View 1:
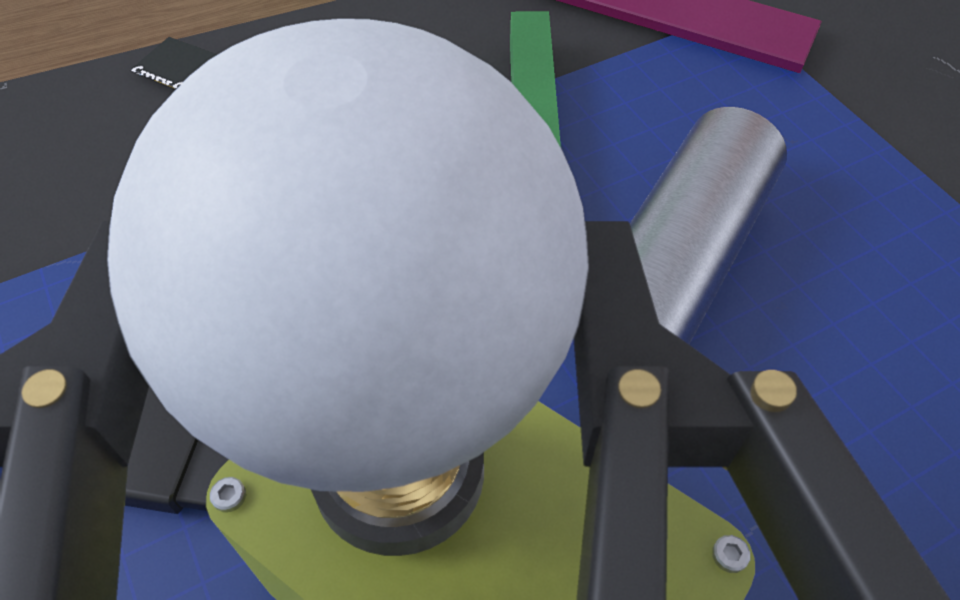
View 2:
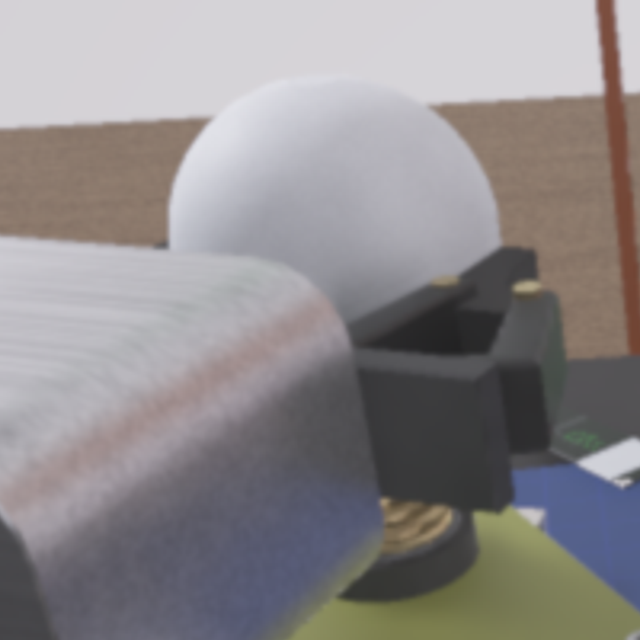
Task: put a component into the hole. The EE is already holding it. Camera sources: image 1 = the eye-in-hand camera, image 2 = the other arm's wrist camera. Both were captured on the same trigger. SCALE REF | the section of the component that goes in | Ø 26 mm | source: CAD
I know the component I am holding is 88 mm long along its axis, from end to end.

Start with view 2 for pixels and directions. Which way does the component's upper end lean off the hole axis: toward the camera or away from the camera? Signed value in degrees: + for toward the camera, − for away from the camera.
0

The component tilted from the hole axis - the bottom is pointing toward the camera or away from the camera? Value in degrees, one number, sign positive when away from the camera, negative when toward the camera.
0

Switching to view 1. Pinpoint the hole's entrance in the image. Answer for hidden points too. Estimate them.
(395, 454)

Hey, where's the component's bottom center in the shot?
(394, 454)

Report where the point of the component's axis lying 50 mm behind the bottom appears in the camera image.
(366, 301)

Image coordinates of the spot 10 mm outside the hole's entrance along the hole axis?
(390, 431)

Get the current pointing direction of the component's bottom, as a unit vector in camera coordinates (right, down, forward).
[-0.01, 0.57, 0.82]

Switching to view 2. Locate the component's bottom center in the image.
(389, 526)

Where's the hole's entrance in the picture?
(390, 527)

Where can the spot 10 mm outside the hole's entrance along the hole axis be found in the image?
(382, 482)

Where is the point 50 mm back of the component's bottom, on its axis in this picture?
(347, 287)

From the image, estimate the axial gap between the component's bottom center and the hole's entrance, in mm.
0.3 mm

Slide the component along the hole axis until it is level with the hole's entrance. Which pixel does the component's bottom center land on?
(389, 527)

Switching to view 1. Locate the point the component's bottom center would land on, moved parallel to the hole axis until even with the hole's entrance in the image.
(394, 454)

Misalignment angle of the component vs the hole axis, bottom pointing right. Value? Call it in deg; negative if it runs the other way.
-1

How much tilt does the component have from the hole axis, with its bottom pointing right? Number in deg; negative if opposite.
-1
